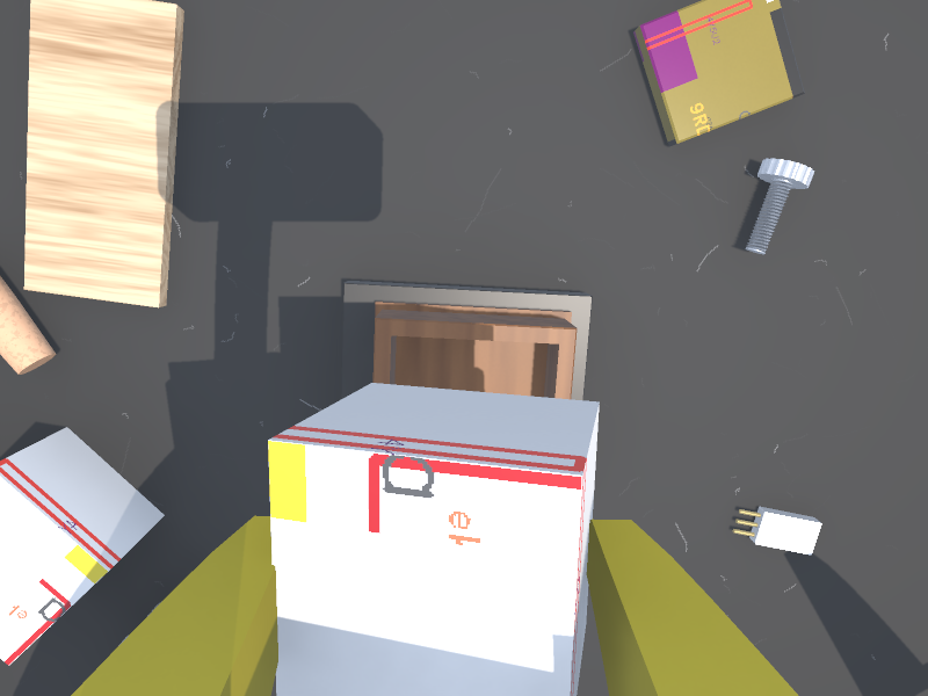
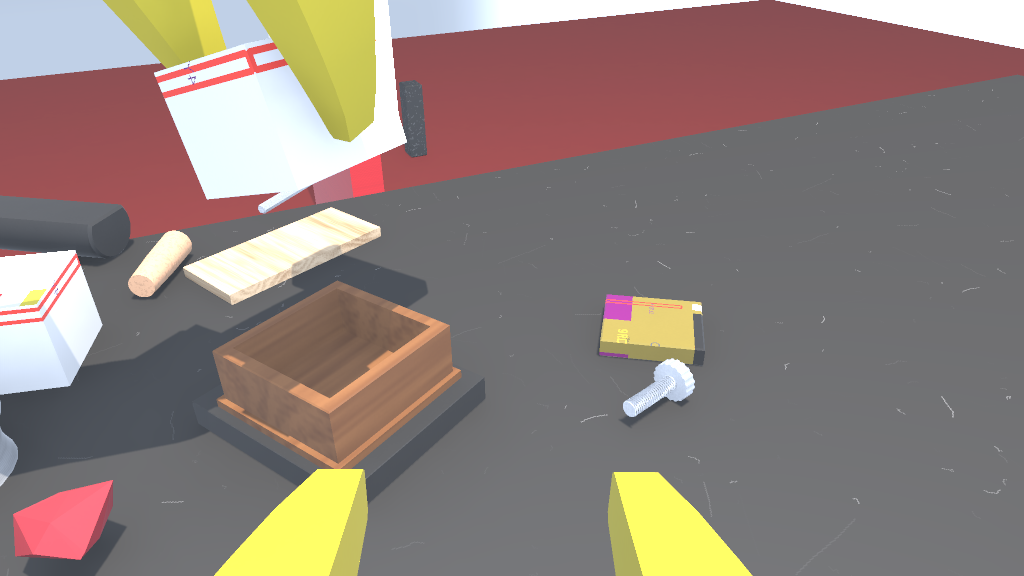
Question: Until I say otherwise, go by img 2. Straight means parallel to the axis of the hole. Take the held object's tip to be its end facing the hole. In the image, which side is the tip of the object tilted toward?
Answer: Right
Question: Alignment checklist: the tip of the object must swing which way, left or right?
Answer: left
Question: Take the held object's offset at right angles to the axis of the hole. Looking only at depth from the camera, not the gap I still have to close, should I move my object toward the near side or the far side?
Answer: Toward the near side.
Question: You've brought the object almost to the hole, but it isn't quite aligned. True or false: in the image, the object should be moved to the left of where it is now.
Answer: True
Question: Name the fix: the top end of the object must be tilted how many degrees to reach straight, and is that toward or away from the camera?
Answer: 13 degrees toward the camera
